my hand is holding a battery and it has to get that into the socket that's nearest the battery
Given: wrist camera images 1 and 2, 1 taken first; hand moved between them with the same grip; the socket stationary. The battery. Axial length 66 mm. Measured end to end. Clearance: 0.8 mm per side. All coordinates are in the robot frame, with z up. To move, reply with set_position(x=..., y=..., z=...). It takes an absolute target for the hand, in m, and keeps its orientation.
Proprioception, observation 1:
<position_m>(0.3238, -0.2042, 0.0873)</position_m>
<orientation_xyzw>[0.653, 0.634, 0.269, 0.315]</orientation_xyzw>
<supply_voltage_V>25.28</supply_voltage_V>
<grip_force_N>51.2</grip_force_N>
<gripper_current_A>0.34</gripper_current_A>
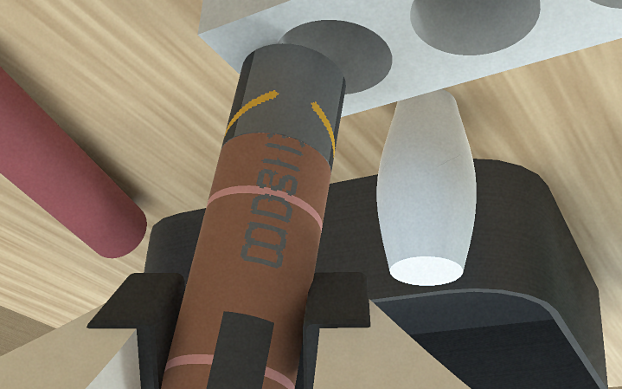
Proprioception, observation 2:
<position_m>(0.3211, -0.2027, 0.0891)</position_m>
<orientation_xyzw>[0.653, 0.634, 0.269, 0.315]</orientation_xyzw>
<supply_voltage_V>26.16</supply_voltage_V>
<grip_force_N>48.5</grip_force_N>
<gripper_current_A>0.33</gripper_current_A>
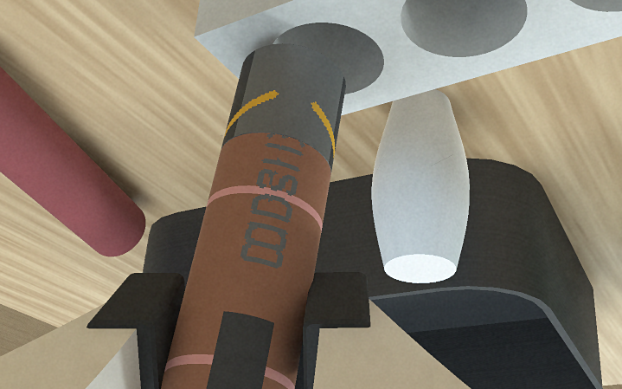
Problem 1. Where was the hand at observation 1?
(0.3238, -0.2042, 0.0873)
